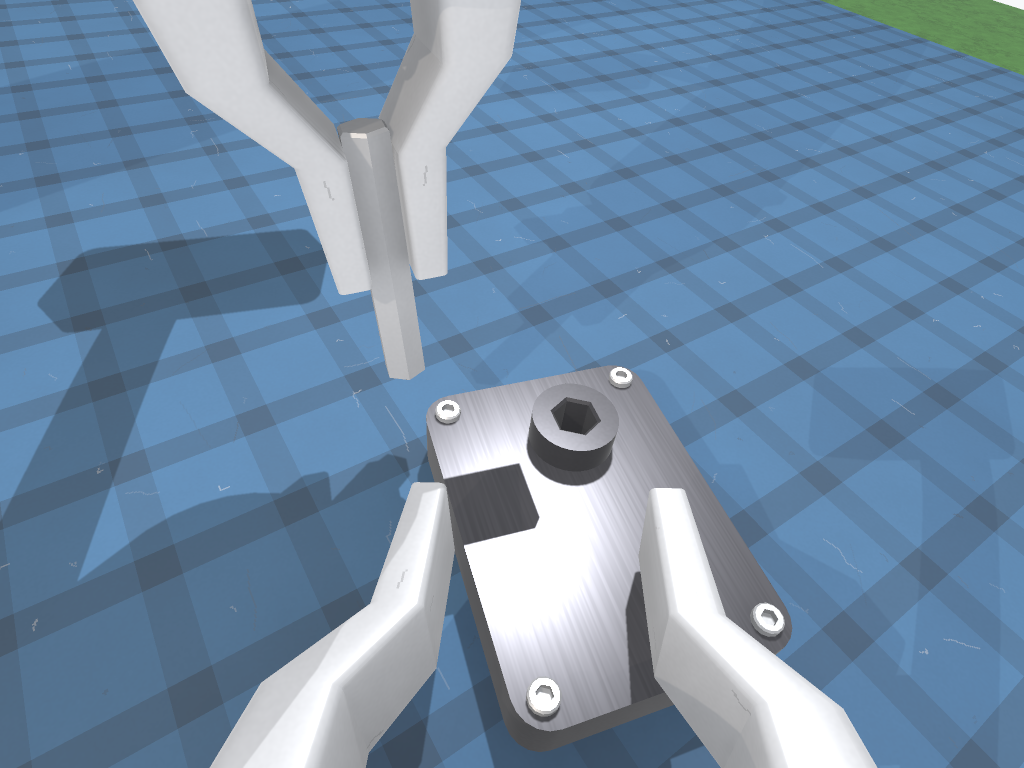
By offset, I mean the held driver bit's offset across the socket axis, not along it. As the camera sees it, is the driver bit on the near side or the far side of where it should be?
the far side

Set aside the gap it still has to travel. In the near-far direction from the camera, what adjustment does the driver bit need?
Move it nearer the camera.

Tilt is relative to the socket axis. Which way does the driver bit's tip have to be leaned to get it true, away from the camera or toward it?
Away

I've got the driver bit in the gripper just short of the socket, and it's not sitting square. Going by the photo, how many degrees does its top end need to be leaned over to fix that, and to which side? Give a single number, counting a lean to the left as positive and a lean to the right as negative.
-5.8°

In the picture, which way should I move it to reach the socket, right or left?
right

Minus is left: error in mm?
-39.6 mm

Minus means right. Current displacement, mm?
39.6 mm
